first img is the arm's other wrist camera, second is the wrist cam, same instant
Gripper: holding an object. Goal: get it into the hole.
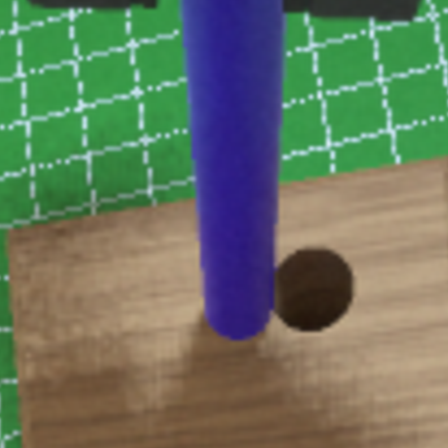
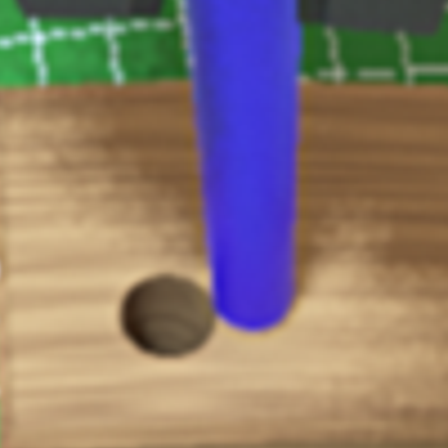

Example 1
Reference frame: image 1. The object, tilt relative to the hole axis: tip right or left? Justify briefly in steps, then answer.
Tip at (238, 305)
50 mm back along its center line: (234, 33)
If it were straight, that would be at (162, 62)
The difference has a component of 77.1 px right
At about 11.73 px/mm, that's 77.1 / 11.73 = 6.6 mm
Its rear end leans asin(6.6 / 50) = 8° that way, so its tip points left
Answer: left

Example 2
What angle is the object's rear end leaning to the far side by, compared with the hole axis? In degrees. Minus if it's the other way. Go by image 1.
1

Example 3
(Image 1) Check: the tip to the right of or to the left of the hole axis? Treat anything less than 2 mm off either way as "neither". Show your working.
Tip at (238, 305), hole at (311, 289)
Gap along the axis ≈ 1.7 mm
Pushed straight in, it lands at (240, 311)
Its miss has a component of 74.5 px left
Scale that way ≈ 7.87 px/mm
Offset = 74.5 / 7.87 = 9.5 mm
Answer: left
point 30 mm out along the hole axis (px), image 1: (290, 163)
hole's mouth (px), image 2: (167, 315)
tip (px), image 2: (252, 295)
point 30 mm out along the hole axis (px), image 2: (187, 174)
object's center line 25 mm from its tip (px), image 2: (248, 186)
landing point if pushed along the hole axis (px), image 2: (250, 302)

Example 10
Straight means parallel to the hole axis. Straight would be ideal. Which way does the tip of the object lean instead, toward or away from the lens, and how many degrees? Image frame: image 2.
Away from the lens, 4°
